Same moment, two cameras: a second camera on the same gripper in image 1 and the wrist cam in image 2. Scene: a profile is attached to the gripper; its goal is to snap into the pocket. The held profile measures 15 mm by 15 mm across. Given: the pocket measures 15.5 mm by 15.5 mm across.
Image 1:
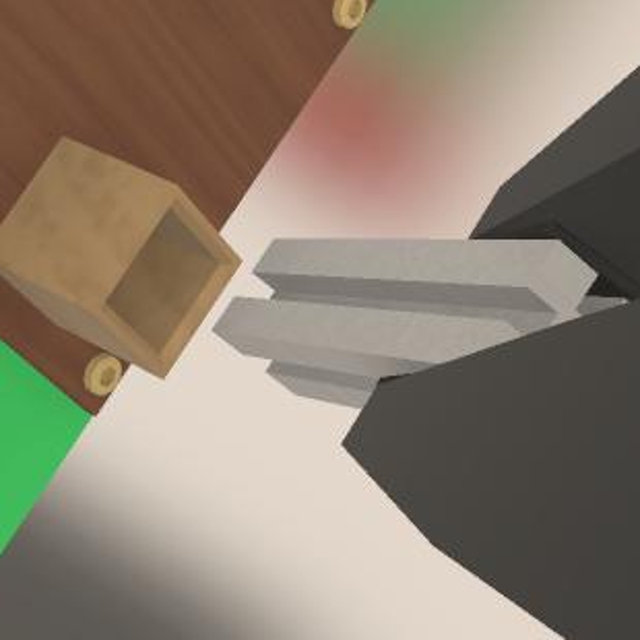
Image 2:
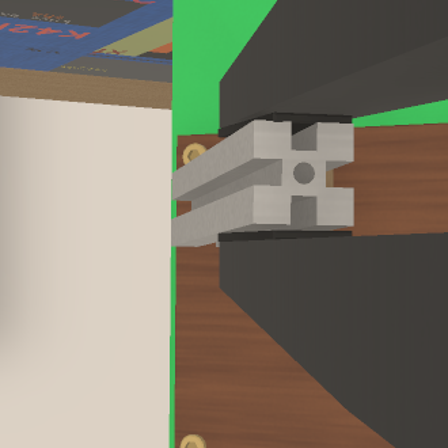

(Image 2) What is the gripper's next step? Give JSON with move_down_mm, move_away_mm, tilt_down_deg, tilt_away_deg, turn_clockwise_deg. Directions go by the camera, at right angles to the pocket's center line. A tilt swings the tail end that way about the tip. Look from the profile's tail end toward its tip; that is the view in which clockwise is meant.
{"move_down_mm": -5.3, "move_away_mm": -5.2, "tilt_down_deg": 7, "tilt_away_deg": 33, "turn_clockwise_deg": 0}
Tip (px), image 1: [285, 317]
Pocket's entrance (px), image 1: [170, 285]
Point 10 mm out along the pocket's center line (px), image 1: [223, 310]
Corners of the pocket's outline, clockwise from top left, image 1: [175, 208], [226, 266], [165, 358], [110, 304]
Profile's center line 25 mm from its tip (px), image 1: [364, 326]
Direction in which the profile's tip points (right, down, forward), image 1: [-0.40, -0.11, 0.91]
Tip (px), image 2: [207, 210]
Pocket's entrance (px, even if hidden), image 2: [258, 194]
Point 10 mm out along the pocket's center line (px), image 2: [242, 190]
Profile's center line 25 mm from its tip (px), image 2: [233, 200]
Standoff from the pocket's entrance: 1.5 cm
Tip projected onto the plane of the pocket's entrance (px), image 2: [232, 214]
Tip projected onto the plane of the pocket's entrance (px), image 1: [207, 281]

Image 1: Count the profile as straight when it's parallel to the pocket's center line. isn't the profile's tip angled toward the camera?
no

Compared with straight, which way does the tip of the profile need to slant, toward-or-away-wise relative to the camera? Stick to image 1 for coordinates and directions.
Toward the camera
